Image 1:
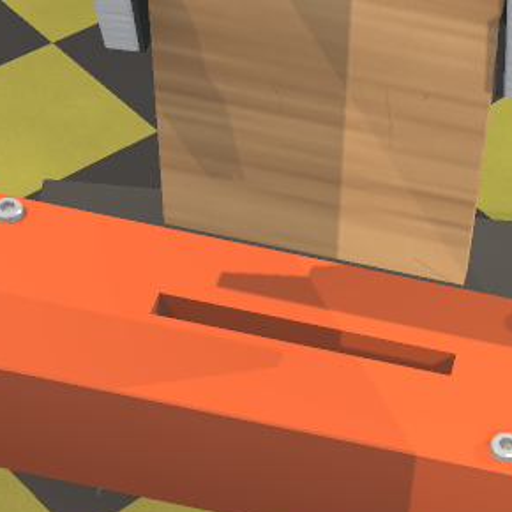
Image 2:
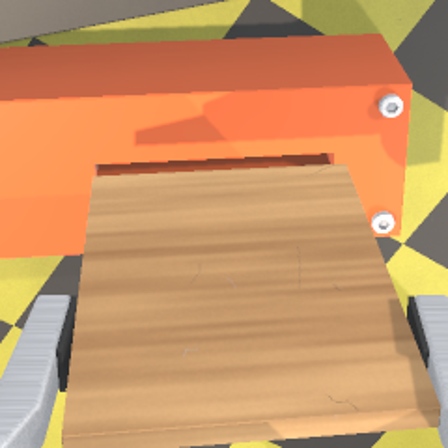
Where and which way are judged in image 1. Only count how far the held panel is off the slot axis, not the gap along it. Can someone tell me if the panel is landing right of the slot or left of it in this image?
It's landing right of it.
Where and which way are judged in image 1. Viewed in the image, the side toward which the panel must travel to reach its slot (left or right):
Left
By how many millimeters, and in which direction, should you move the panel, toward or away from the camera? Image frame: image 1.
7.8 mm toward the camera
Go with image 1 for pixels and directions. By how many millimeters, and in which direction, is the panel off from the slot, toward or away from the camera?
7.8 mm away from the camera
